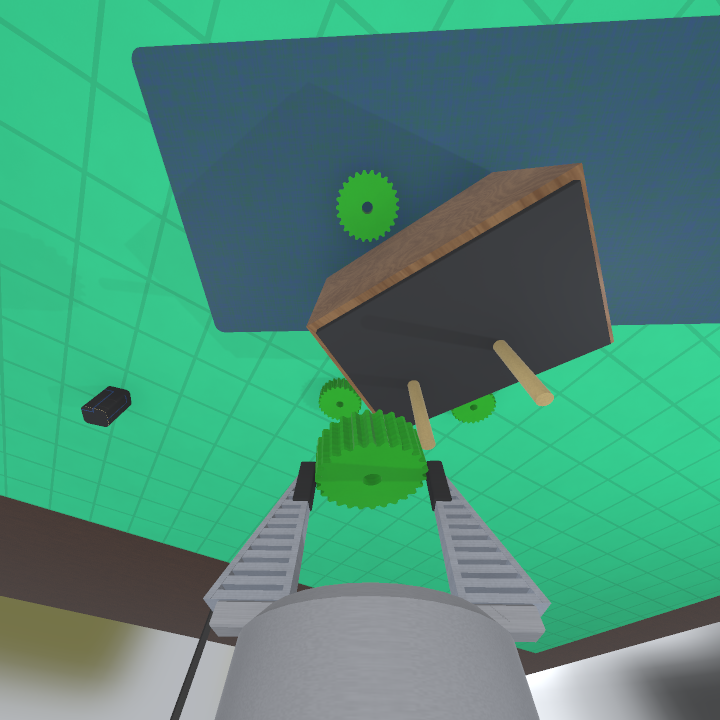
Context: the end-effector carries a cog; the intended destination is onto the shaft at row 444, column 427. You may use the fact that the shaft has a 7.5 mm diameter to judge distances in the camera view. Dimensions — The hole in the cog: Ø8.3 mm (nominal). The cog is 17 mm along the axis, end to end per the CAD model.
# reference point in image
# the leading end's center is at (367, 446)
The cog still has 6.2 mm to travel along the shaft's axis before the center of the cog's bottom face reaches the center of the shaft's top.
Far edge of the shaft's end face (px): (428, 449)
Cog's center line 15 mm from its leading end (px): (371, 474)
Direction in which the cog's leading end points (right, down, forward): [-0.08, -0.58, 0.81]
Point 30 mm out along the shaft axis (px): (441, 501)
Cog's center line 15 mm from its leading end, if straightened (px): (368, 473)
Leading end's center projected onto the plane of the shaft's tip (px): (367, 436)

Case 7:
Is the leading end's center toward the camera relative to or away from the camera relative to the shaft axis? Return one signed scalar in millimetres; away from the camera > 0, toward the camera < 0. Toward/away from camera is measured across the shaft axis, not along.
-10

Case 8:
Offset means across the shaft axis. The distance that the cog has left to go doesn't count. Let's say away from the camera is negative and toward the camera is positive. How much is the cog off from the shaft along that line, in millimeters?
+10 mm

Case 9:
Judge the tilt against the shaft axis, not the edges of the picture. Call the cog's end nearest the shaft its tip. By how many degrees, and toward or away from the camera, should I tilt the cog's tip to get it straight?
5 degrees, away from the camera.

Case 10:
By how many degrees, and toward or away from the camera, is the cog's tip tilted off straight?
5 degrees, toward the camera.

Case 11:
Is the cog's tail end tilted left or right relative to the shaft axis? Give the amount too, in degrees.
Right, 5 deg
